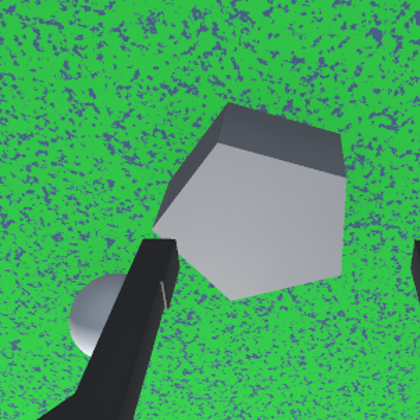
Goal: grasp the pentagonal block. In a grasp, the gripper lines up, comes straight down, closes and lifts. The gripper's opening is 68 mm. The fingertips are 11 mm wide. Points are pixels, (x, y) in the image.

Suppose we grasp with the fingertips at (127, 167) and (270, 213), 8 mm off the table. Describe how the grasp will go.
A finger hits the pentagonal block on the way in.
